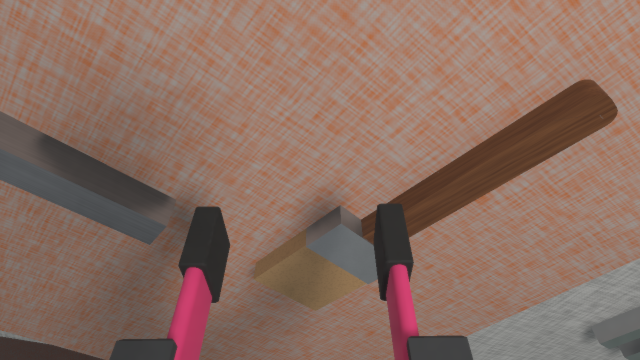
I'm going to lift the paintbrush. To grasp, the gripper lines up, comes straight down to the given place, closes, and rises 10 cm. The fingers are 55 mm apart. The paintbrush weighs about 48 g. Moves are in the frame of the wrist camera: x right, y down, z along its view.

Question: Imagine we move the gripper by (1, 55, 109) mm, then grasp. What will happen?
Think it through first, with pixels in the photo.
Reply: Open fingertips: (266, 293) and (352, 292)
Their height above the table: 7 mm
Way in: a finger hits the paintbrush at (354, 290).
Answer: A finger hits the paintbrush on the way in.

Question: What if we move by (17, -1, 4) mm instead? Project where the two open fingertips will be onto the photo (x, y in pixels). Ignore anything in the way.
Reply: (273, 223) and (419, 220)

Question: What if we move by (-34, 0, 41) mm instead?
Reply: (173, 216) and (290, 214)

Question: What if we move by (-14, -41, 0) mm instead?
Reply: (188, 116) and (336, 113)

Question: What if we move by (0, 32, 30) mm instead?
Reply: (241, 291) and (365, 290)
